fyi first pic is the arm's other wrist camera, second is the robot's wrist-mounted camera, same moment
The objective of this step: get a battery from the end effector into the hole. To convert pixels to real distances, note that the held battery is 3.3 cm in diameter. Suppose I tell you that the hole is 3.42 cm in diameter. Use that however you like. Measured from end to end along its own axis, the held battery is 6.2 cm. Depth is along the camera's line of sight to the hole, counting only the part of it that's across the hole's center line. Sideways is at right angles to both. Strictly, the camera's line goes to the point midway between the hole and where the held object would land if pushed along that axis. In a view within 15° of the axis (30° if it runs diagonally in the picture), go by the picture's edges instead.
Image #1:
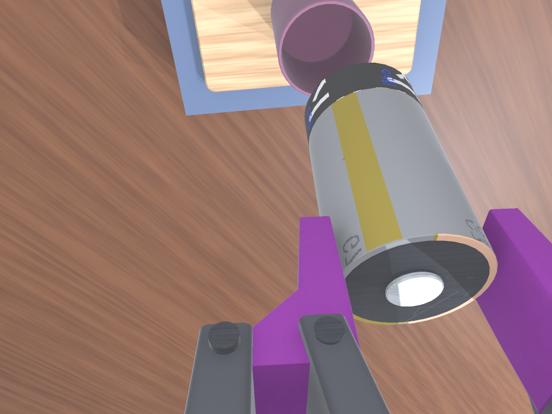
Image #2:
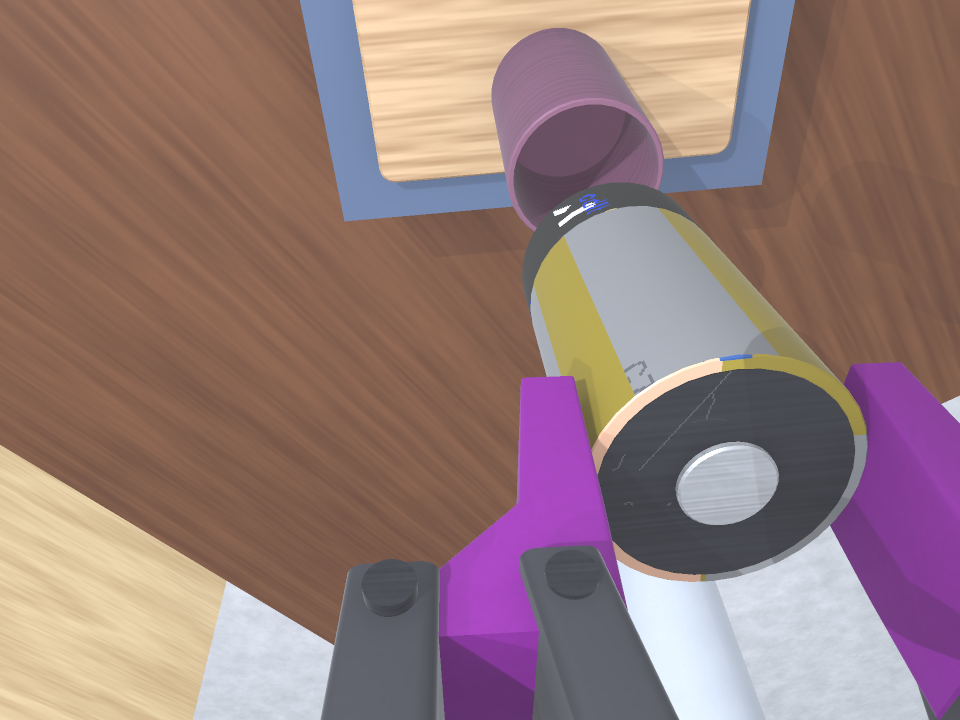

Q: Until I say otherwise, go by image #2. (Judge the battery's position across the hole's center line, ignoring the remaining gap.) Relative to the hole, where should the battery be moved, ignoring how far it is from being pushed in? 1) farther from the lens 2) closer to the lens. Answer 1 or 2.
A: 1
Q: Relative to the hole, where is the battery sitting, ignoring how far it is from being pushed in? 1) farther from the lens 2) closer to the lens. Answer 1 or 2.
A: 2
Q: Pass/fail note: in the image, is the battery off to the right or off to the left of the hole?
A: Off to the left
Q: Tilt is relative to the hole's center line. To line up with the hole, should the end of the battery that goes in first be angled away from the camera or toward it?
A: toward
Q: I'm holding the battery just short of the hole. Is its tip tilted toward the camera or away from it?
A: Away from the camera.
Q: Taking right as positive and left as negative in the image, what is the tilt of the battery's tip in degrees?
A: -3.7°
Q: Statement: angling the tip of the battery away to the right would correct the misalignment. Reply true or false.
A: true
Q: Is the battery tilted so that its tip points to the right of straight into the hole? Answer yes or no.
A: no
